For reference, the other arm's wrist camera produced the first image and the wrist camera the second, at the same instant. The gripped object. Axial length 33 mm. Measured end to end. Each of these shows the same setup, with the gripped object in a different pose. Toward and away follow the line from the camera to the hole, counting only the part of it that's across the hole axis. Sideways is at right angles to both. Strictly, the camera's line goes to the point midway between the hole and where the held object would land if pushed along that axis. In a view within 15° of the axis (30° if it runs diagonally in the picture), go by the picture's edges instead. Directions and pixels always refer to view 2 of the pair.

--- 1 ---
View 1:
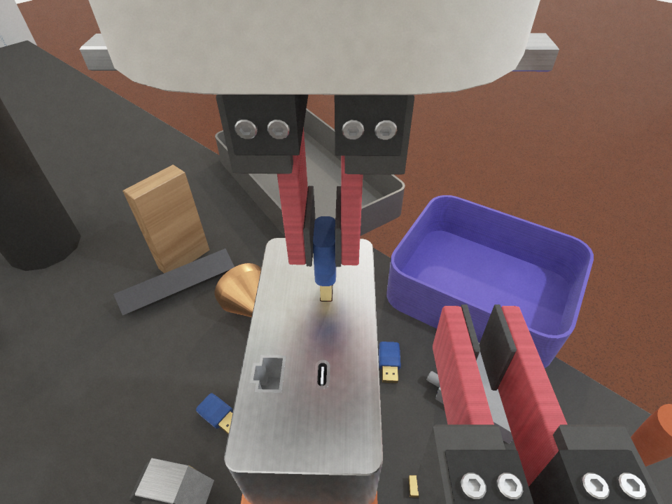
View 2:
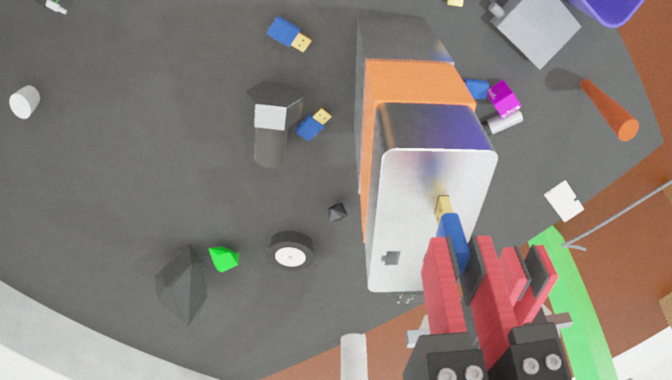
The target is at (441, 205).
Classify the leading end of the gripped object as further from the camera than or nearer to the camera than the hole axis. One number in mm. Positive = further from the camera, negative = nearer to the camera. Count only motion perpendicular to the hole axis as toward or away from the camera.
0.1
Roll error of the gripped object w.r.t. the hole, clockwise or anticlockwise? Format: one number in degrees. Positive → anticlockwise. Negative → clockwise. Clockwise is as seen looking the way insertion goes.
0
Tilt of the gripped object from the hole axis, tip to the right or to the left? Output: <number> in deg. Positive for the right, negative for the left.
0

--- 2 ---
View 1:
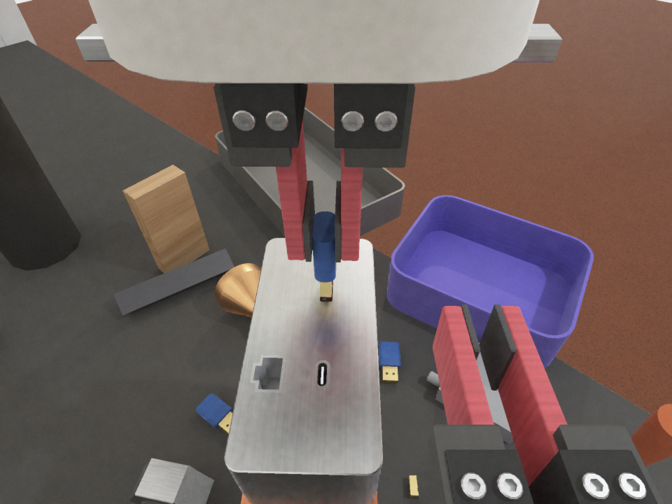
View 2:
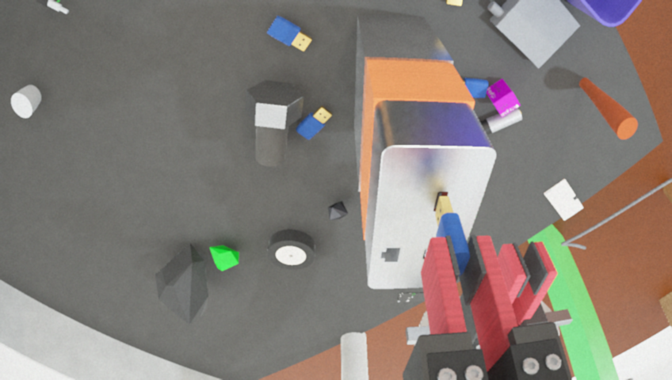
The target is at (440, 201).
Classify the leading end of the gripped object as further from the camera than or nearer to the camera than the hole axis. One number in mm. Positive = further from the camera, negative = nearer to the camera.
0.0
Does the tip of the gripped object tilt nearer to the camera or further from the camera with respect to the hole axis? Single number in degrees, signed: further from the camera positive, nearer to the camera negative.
0
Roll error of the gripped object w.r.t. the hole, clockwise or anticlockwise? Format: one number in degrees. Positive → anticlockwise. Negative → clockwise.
0
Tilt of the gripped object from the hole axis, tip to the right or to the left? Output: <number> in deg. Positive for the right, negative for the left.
0

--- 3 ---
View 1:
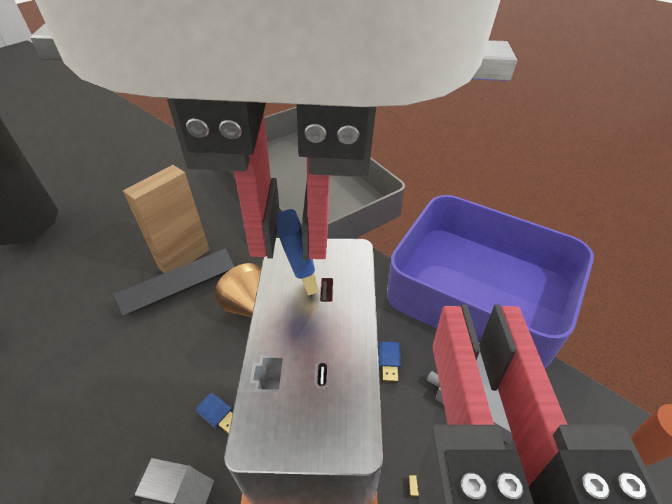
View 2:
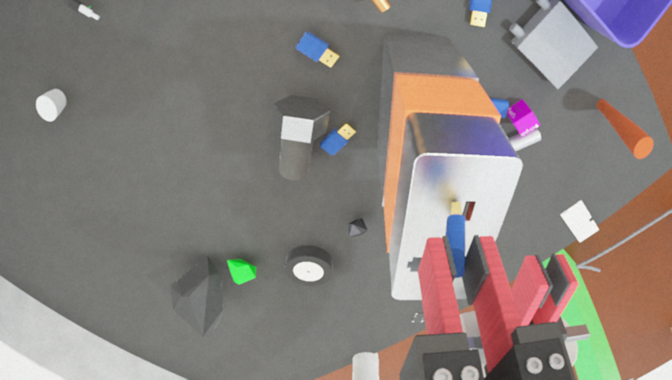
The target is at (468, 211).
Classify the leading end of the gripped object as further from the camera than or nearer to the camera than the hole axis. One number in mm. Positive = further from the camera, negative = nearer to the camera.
-3.6
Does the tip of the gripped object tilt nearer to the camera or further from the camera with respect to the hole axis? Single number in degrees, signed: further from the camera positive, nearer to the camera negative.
9
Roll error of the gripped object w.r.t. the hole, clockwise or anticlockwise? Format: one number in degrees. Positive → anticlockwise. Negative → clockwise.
13
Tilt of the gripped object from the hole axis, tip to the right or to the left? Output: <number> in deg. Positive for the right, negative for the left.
10

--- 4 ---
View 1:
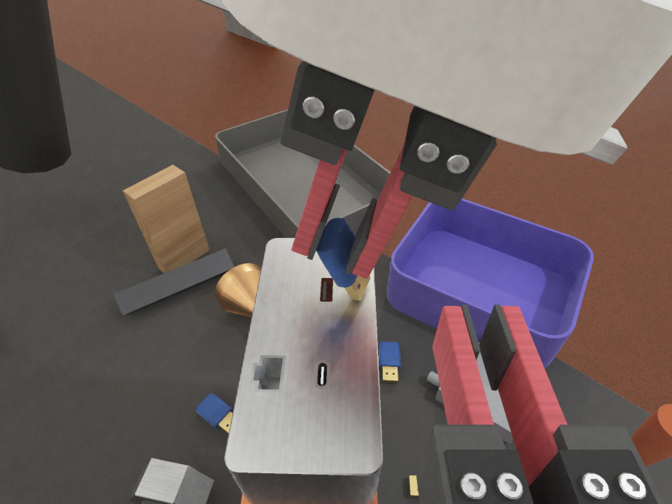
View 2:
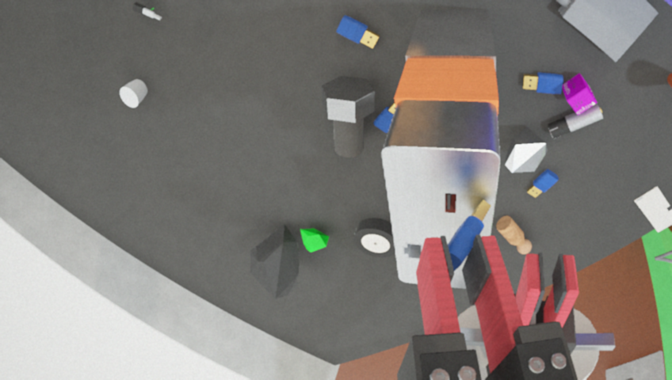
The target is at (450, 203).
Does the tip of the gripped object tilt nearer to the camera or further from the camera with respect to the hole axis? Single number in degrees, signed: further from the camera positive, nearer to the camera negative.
-1
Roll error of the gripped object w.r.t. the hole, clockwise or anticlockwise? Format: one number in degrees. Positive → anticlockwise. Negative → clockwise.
-23
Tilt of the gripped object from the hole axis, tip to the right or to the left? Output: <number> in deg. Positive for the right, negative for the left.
22

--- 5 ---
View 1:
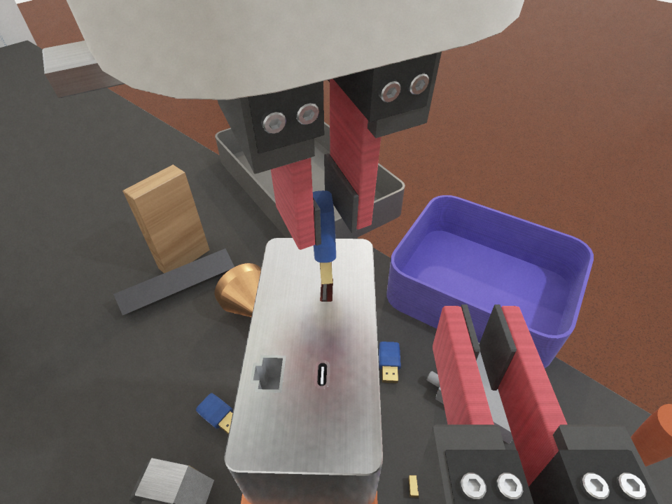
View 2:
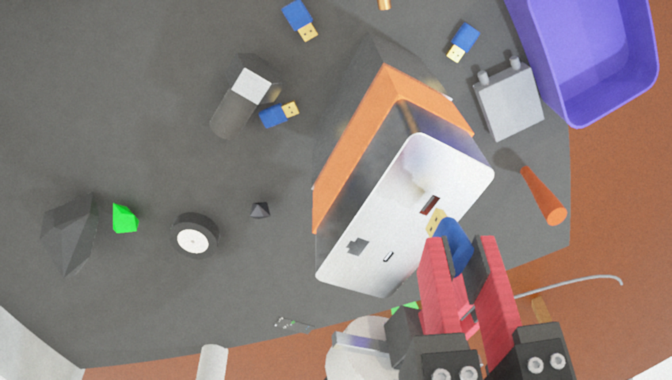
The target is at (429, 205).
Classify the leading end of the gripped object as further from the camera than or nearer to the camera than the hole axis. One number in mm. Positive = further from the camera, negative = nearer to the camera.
0.2
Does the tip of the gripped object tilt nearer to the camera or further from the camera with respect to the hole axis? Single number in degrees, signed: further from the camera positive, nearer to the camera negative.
8
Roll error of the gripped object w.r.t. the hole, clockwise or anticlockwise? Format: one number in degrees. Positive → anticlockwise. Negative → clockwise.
6
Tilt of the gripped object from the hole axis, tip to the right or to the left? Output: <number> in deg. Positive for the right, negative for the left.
-7
